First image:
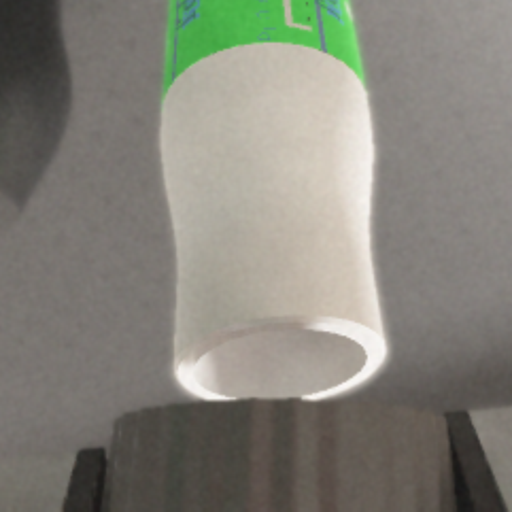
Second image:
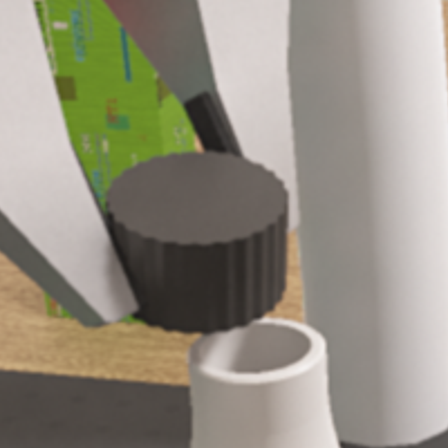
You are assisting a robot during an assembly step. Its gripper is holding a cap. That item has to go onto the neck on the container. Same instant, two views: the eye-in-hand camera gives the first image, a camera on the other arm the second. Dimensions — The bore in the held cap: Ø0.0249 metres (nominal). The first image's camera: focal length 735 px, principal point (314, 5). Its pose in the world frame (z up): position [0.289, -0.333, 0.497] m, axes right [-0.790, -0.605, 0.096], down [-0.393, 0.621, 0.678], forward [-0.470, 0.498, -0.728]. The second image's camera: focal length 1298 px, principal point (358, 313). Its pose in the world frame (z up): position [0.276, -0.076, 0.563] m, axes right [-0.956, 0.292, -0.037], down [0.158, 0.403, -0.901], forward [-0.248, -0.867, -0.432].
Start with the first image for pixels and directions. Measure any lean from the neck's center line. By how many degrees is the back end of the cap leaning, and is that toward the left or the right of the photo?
5°, toward the left.

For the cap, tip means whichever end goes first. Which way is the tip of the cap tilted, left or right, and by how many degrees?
Right, 5 degrees

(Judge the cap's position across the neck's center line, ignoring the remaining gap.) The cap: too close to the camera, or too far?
Too close

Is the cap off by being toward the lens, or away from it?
Toward the lens, 11.2 mm.

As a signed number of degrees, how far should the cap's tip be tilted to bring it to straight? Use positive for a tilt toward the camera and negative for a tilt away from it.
-10°

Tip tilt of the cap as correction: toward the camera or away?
As correction, the tip should be tilted 10° away from the camera.
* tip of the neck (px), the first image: (281, 367)
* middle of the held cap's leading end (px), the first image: (281, 426)
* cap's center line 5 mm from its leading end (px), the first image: (280, 493)
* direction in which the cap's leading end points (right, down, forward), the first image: [0.00, -0.80, 0.60]
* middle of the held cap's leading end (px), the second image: (199, 282)
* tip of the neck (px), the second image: (255, 347)
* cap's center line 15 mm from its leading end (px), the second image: (198, 206)
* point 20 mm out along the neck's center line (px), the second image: (247, 236)
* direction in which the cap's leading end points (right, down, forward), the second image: [-0.05, 0.81, 0.59]
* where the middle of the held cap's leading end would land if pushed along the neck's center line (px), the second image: (204, 332)
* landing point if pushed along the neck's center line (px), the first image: (275, 322)
